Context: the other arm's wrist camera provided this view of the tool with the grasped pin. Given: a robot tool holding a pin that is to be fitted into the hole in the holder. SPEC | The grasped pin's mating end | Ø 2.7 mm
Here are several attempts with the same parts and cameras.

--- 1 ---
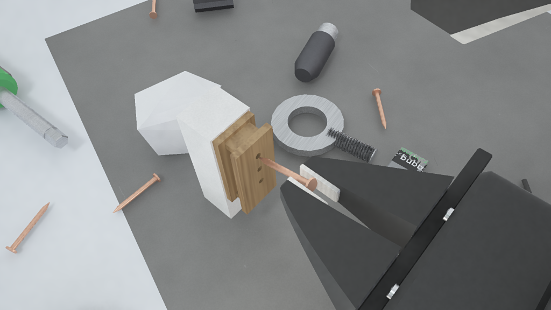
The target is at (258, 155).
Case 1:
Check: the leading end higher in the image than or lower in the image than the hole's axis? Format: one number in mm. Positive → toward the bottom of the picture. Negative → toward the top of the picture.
+0.3

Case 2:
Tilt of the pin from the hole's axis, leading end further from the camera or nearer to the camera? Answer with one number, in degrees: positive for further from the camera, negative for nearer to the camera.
+16

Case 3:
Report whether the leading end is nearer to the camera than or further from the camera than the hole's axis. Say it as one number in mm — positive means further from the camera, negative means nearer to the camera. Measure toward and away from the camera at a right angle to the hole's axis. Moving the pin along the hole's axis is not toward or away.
+1.2
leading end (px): (259, 157)

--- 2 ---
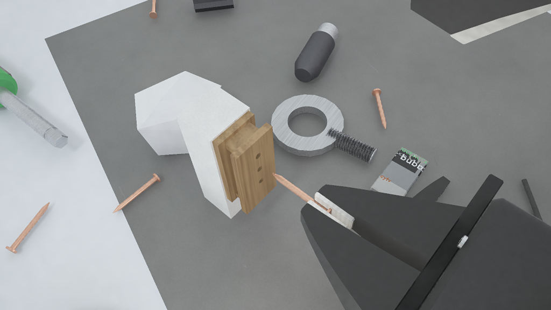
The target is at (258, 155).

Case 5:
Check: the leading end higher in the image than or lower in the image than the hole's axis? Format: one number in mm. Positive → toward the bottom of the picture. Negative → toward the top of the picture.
+2.4

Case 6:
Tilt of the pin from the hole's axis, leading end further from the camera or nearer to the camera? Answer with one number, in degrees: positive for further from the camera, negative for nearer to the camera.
0

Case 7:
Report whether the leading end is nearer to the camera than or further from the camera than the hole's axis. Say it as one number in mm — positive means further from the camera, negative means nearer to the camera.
+5.0
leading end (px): (272, 173)

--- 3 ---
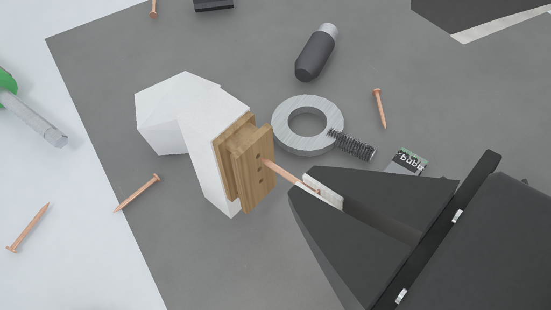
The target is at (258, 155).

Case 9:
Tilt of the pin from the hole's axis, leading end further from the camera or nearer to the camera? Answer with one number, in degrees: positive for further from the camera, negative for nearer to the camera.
+3

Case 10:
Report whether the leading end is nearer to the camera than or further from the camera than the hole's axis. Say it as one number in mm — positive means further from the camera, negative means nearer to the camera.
-3.1
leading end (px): (260, 157)

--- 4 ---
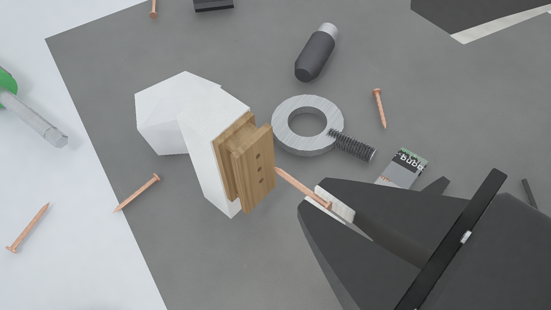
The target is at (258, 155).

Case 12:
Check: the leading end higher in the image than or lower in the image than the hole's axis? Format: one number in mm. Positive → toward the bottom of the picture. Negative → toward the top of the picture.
+0.1

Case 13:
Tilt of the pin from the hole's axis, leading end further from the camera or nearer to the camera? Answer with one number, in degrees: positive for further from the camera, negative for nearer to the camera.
+3

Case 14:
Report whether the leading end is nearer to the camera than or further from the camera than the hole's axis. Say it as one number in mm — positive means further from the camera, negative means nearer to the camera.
+1.4
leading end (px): (272, 166)

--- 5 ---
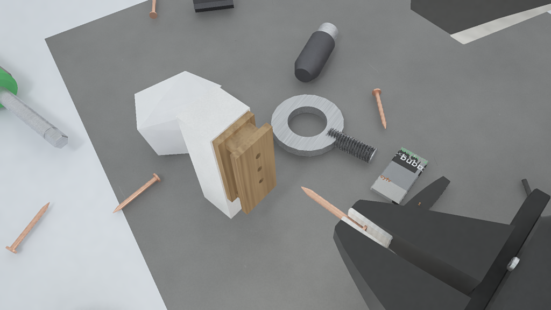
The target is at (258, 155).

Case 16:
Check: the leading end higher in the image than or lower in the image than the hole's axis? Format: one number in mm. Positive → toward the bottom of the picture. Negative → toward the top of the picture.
0.0

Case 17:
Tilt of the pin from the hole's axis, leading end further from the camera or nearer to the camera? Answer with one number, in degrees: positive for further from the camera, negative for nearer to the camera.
0

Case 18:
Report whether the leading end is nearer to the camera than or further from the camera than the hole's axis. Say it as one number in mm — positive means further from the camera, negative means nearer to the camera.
0.0
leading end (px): (301, 186)

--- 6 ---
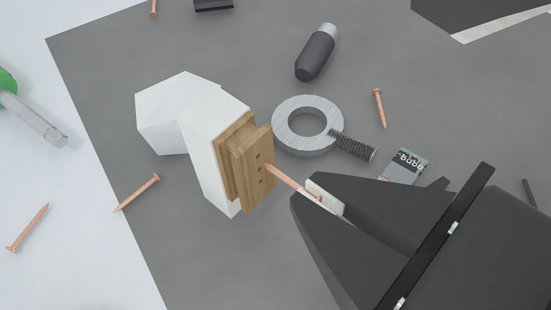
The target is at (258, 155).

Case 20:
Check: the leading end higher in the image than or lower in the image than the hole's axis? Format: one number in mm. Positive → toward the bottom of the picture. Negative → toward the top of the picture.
+1.1

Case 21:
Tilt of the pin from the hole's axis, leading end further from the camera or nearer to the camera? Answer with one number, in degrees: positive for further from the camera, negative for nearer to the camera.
-1

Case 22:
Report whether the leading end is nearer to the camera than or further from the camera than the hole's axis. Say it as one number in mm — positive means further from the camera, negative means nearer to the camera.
+0.6
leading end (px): (261, 161)

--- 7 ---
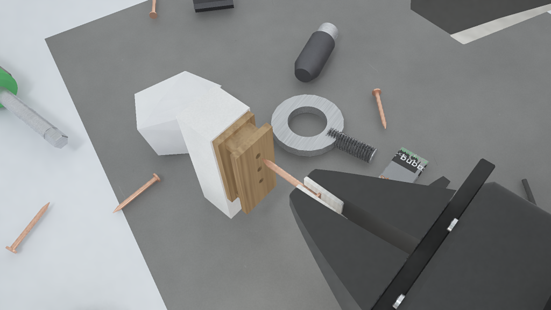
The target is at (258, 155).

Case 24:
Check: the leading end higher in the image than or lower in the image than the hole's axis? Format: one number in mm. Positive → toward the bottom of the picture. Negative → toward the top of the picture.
0.0

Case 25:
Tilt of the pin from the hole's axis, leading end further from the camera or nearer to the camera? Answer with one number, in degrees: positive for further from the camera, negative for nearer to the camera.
0

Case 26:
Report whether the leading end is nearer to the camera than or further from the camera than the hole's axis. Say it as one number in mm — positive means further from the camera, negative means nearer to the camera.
0.0
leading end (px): (261, 158)
